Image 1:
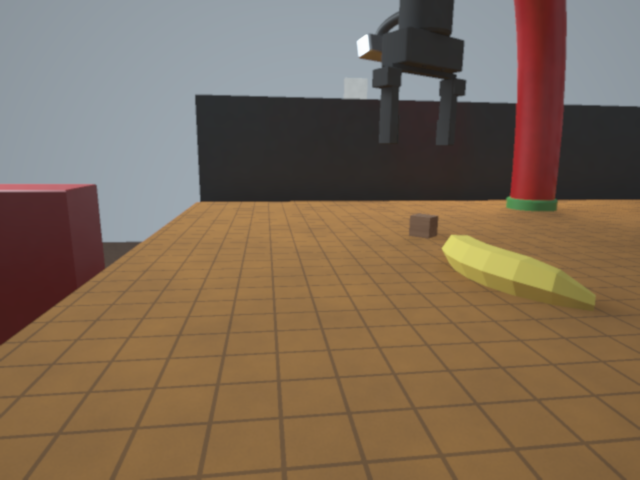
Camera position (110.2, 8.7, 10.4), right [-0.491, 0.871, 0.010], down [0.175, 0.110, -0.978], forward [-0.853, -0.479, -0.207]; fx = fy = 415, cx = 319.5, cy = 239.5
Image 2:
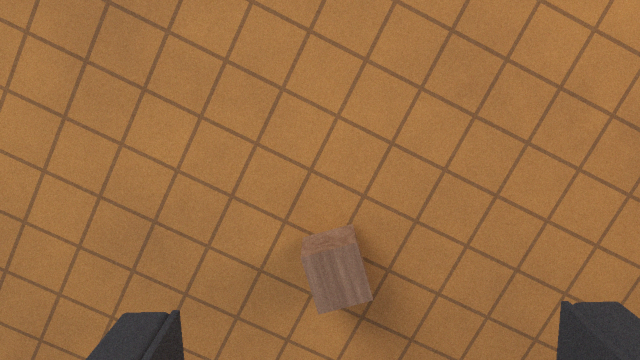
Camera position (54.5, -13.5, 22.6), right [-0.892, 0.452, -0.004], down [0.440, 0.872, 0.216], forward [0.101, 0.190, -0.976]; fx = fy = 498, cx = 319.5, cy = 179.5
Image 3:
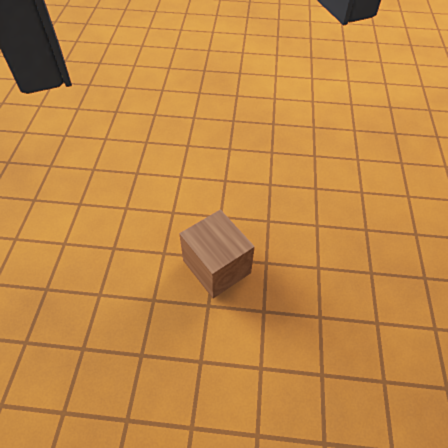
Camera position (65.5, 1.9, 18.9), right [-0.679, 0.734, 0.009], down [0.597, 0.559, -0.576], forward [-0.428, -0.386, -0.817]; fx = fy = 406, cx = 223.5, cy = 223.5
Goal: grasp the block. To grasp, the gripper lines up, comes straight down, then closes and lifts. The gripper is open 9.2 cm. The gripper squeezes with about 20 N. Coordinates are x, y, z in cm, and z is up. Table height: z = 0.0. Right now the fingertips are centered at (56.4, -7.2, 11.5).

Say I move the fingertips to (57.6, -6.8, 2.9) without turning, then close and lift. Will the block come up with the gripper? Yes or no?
No
